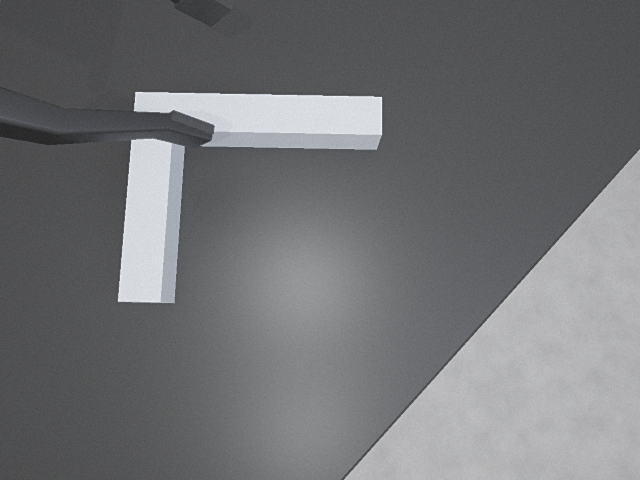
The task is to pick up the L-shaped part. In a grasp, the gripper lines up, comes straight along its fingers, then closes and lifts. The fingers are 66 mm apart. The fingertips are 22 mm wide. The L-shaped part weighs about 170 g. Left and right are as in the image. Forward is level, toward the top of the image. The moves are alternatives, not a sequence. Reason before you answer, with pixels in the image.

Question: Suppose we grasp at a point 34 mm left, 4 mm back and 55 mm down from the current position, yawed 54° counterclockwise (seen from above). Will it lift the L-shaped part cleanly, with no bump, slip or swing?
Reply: Open fingertips: (145, 89) and (215, 152)
Their height above the table: 18 mm
Way in: clear.
The fingers overlap it by 30 mm from their tips.
Width at the pads: 54 mm
Once gripped, the pads press on it about 20° from head-on.
Weight: about 170 g
Center of mass: (218, 160)
The pads can hold that.
Answer: Yes.

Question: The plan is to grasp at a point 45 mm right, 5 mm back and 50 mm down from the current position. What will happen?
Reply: Open fingertips: (292, 167) and (304, 71)
Their height above the table: 23 mm
Way in: clear.
The fingers overlap it by 21 mm from their tips.
Width at the pads: 27 mm
Once gripped, the pads press on it head-on.
Weight: about 170 g
Center of mass: (218, 160)
The pads can hold that.
Answer: It's held firmly, and lifts cleanly.

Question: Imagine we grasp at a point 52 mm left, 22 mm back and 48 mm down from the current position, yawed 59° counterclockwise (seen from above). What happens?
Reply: Open fingertips: (108, 113) and (186, 172)
Their height above the table: 25 mm
Way in: a finger hits the L-shaped part at (164, 199).
Answer: A finger hits the L-shaped part on the way in.

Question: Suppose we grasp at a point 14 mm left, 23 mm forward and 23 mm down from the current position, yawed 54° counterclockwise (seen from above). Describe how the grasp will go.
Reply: Open fingertips: (161, 22) and (238, 91)
Their height above the table: 50 mm
Way in: clear.
Between the pads: nothing. They close 17 mm to the side of it.
Answer: The fingers miss it, and close on air.

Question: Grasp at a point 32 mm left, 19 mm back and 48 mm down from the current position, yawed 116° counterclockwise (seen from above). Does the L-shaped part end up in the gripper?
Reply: Open fingertips: (130, 154) and (228, 121)
Their height above the table: 25 mm
Way in: a finger hits the L-shaped part at (137, 186).
Answer: No.
